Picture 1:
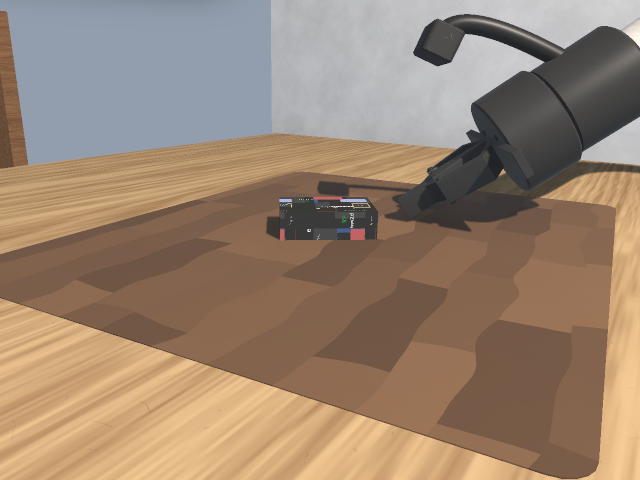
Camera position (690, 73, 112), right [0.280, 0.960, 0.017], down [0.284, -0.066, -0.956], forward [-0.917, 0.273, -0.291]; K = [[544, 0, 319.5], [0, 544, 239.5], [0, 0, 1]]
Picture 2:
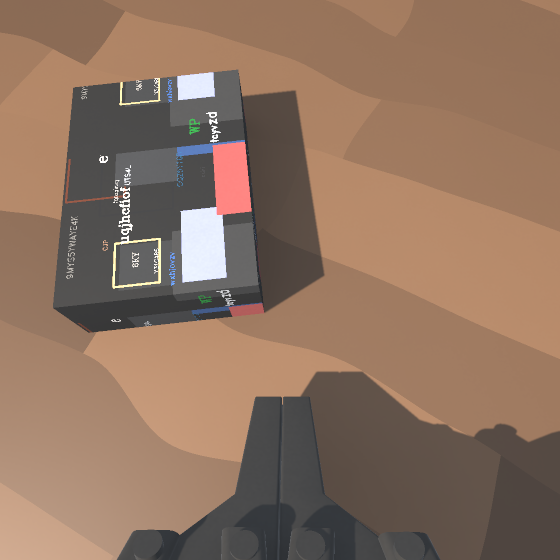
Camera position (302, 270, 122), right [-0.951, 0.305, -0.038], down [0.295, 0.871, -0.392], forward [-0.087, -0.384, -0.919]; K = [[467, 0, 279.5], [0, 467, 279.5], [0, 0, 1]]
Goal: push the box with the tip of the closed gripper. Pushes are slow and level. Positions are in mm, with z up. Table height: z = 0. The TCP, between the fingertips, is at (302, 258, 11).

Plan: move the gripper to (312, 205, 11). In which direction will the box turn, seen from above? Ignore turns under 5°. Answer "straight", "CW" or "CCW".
straight

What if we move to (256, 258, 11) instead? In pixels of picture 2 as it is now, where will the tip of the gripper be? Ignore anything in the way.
(467, 360)

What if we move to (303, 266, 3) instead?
(290, 459)
